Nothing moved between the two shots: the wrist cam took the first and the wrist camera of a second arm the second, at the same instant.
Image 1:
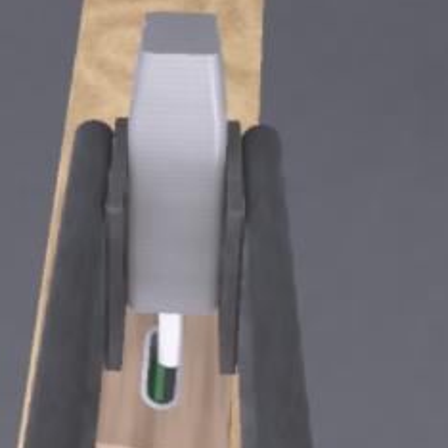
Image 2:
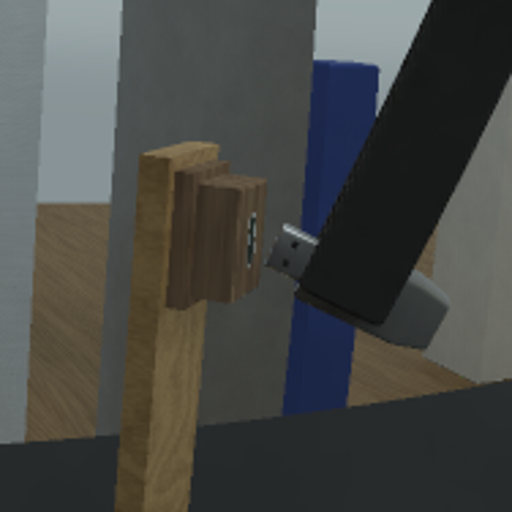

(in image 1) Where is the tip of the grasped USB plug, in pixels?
[171, 343]
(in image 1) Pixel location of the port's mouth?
[162, 366]
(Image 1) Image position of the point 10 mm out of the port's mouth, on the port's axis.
[185, 309]
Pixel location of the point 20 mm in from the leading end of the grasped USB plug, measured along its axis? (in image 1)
[177, 156]
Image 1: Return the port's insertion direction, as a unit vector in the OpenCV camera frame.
[-0.22, 0.61, 0.76]
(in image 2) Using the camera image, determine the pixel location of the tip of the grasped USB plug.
[273, 243]
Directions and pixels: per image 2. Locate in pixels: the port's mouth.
[251, 240]
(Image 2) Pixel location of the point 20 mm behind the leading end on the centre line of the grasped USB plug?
[377, 294]
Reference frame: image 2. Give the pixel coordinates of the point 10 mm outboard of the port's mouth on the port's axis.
[306, 247]
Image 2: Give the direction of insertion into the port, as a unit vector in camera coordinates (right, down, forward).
[-0.88, -0.07, 0.47]
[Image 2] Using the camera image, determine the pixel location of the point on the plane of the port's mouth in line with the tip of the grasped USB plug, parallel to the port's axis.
[251, 240]
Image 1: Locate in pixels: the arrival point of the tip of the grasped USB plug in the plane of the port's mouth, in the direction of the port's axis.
[162, 365]
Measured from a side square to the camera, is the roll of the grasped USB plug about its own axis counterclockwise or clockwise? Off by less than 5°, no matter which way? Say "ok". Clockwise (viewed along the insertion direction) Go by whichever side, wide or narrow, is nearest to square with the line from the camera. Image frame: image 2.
Counterclockwise
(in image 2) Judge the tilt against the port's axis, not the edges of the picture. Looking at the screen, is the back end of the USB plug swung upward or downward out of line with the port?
downward
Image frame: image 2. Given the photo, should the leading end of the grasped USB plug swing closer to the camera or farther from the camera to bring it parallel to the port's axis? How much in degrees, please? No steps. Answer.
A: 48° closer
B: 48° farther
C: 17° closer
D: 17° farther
D
